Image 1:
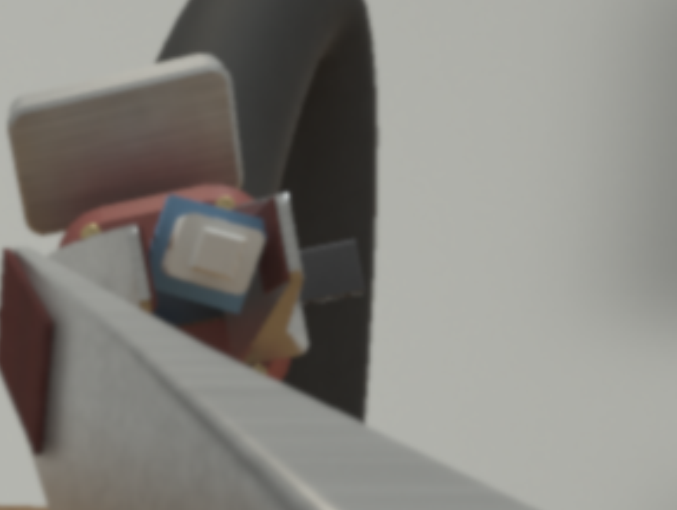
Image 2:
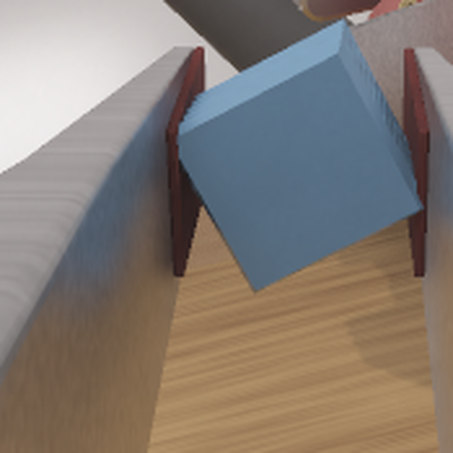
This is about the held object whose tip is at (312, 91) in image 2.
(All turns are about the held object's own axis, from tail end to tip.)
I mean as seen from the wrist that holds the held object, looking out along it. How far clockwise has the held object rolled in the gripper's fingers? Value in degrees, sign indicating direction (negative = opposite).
-28
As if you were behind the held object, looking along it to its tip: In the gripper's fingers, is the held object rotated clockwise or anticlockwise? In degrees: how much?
Anticlockwise, 28 degrees
